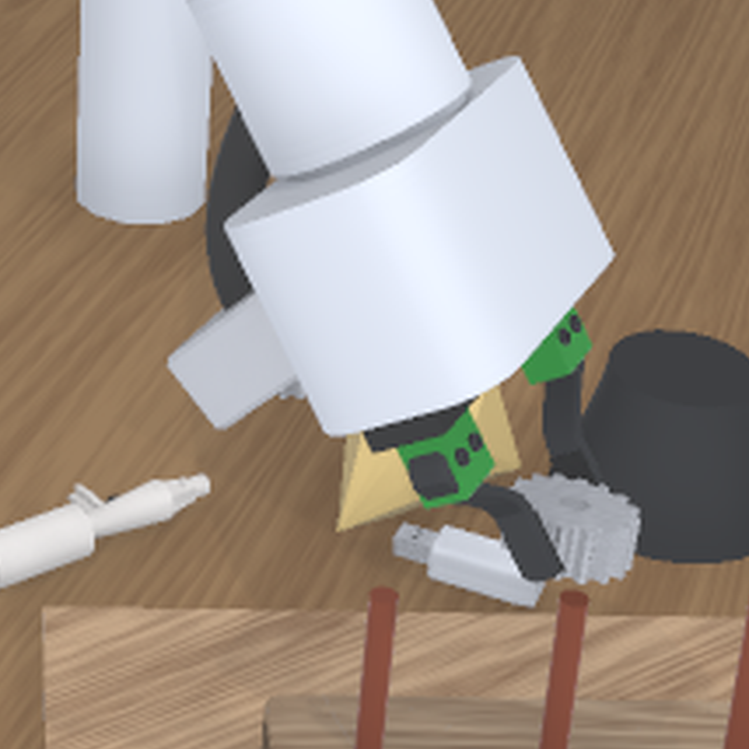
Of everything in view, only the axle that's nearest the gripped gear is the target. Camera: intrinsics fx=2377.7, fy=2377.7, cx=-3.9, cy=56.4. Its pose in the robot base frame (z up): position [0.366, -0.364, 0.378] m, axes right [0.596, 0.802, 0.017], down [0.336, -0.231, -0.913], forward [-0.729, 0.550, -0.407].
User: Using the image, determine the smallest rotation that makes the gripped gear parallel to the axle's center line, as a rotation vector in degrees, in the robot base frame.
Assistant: [9, 3, 0]
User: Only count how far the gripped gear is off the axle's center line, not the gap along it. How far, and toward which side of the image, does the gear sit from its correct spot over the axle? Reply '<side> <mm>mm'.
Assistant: left 3.7mm
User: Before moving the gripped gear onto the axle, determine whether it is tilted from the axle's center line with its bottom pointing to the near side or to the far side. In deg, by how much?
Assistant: near side, 9°
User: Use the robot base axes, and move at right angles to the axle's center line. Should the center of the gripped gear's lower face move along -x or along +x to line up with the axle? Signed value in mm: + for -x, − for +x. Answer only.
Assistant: -2.6
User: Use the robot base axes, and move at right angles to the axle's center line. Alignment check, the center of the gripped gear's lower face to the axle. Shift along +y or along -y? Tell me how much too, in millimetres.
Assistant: +y, 2.8 mm
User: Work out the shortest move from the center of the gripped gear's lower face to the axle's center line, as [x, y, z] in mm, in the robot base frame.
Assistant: [2.6, 2.8, 0.0]
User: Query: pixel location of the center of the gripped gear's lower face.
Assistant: (564, 552)
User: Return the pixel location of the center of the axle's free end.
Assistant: (574, 598)
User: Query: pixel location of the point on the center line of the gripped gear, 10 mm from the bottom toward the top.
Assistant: (571, 514)
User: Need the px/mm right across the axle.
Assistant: 4.3
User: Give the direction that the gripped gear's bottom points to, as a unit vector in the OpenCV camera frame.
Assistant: [-0.10, 0.96, 0.27]
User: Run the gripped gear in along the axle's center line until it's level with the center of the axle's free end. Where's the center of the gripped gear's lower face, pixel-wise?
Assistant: (558, 597)
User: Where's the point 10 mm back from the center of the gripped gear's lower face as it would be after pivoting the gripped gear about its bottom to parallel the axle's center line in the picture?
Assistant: (569, 517)
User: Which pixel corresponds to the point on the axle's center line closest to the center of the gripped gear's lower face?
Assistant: (580, 553)
